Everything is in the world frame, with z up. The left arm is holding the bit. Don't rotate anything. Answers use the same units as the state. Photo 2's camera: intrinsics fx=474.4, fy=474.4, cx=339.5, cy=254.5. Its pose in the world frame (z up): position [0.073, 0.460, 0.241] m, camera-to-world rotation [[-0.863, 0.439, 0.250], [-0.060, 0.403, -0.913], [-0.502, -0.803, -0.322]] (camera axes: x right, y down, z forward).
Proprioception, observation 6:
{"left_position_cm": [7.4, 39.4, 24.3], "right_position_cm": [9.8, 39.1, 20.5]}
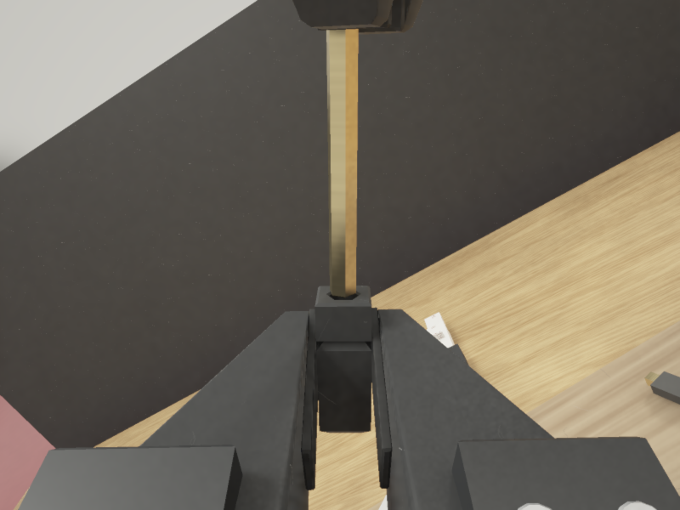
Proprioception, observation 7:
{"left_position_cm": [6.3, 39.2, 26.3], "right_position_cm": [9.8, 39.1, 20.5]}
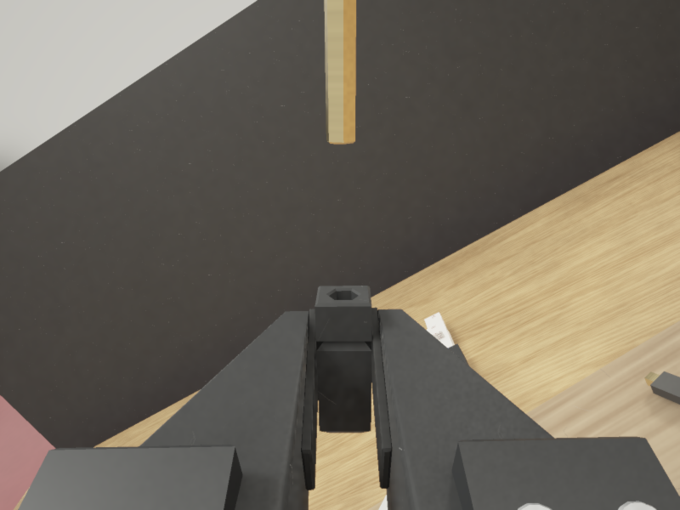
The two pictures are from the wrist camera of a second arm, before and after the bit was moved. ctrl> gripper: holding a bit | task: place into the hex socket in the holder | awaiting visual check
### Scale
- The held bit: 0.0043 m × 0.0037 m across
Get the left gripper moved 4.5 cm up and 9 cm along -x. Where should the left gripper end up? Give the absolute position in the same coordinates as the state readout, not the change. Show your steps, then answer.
Now at [6.3, 39.2, 26.3]
Move by [-9.0, 0.0, 4.5]
x: 6.3 - 9.0 = -2.7
y: 39.2 + 0.0 = 39.2
z: 26.3 + 4.5 = 30.8
So: [-2.7, 39.2, 30.8]
